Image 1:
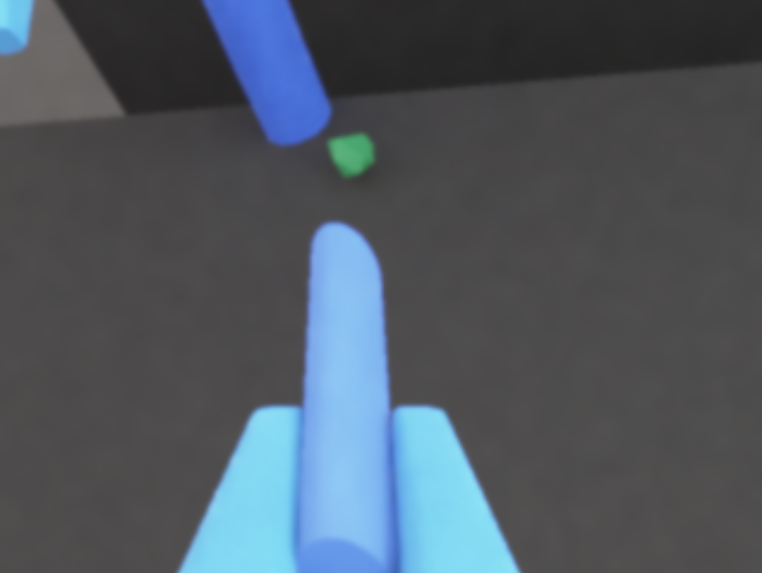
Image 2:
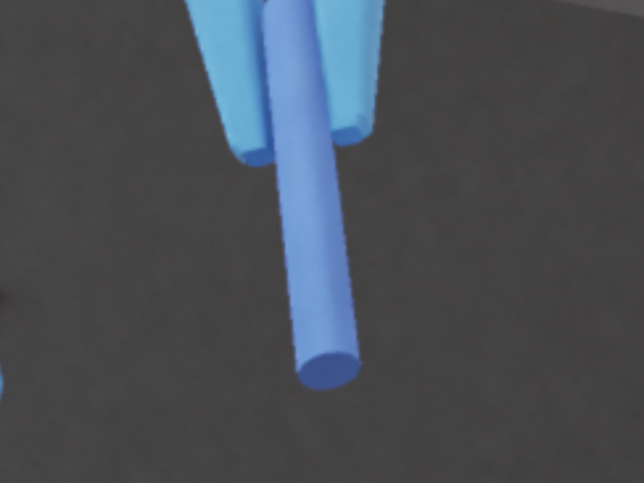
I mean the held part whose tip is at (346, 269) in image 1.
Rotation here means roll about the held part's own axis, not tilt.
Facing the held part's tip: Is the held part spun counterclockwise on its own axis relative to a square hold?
no
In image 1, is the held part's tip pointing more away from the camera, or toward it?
away
